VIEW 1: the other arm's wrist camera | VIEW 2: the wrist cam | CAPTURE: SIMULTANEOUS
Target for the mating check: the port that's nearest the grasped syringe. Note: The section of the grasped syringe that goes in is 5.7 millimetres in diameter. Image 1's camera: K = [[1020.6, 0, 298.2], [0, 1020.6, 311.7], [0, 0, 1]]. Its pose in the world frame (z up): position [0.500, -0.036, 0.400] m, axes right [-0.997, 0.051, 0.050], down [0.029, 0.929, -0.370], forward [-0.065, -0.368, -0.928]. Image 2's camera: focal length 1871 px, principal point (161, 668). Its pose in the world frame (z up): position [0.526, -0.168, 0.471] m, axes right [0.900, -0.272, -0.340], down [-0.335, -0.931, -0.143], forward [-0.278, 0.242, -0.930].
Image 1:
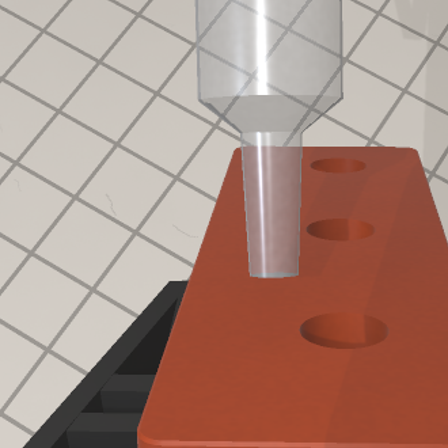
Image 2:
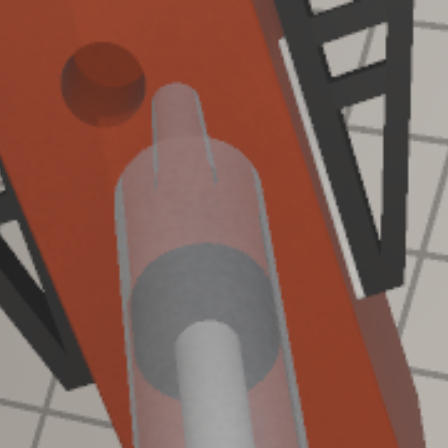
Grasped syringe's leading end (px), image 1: (274, 274)
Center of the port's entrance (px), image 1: (344, 329)
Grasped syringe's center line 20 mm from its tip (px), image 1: (269, 56)
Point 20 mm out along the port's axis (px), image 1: (348, 115)
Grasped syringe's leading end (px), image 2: (175, 104)
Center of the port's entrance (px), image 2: (103, 85)
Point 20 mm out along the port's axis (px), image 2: (87, 153)
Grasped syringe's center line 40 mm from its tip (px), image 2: (210, 368)
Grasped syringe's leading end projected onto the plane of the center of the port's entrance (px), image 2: (177, 91)
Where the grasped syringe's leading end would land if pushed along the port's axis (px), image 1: (274, 316)
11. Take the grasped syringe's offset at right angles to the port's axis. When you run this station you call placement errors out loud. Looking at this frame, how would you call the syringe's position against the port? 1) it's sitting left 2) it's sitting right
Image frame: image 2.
2
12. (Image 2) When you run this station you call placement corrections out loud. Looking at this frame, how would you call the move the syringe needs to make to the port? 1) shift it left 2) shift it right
1
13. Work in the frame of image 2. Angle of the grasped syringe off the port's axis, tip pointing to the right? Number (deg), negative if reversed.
-9
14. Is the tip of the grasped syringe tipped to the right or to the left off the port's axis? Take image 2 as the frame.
Left
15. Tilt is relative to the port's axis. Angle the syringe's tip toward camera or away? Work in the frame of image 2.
away
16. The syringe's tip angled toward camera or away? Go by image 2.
toward
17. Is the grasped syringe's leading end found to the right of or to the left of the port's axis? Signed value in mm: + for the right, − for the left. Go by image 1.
-6.6
